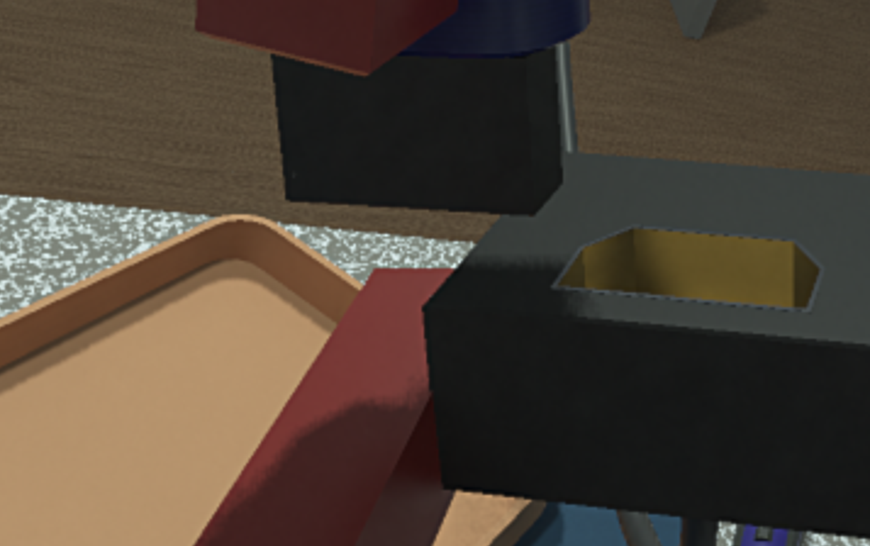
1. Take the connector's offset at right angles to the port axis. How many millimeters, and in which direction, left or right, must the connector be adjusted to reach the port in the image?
21.9 mm, right
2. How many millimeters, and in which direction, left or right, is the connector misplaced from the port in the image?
21.9 mm, left
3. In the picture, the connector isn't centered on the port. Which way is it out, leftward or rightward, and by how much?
Leftward, 21.9 mm
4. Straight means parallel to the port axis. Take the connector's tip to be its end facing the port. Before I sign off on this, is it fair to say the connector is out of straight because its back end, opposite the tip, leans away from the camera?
Yes
